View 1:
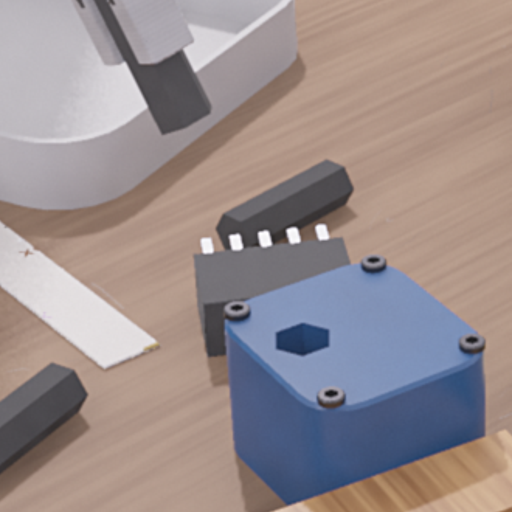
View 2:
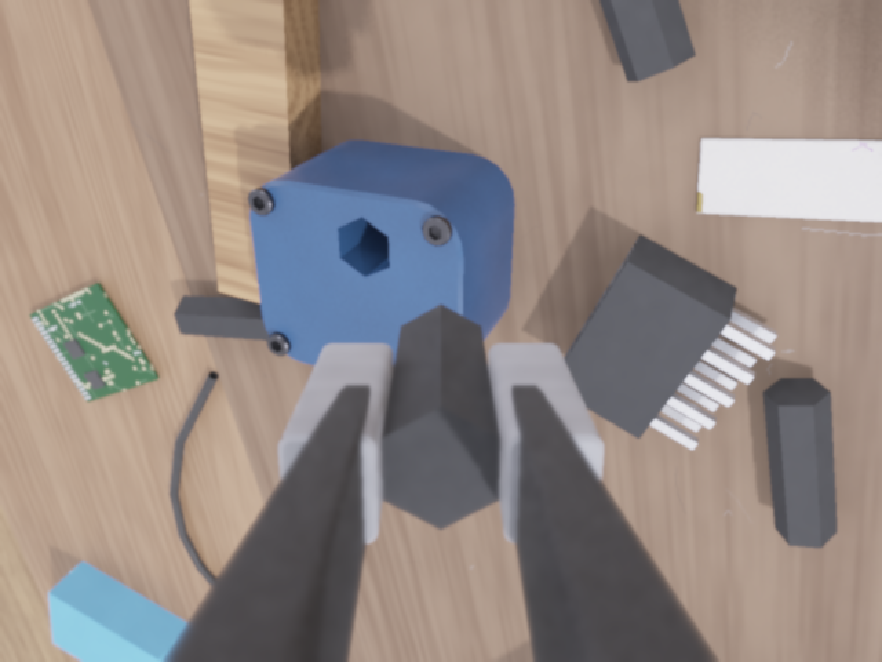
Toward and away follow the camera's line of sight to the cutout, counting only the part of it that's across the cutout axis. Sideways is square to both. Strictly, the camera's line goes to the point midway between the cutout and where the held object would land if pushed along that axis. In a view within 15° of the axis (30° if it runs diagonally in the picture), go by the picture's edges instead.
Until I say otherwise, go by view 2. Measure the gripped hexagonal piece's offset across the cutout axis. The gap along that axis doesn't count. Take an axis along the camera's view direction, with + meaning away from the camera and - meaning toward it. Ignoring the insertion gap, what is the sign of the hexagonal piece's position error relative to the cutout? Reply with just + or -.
-
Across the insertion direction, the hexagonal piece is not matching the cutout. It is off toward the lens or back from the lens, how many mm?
Toward the lens, 31.2 mm.
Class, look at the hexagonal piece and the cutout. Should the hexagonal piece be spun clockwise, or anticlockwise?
clockwise
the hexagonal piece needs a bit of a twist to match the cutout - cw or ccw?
cw
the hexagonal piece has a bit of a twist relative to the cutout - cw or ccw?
ccw
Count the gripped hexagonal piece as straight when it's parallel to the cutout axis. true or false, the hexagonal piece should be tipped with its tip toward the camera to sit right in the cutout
true
